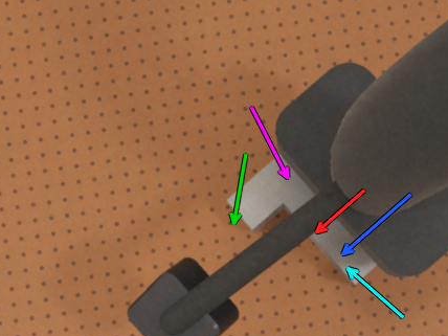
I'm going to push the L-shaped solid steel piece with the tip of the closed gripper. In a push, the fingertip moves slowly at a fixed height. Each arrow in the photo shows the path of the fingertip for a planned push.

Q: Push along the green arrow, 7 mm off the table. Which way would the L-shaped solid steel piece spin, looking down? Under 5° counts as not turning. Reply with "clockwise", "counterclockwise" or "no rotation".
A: counterclockwise
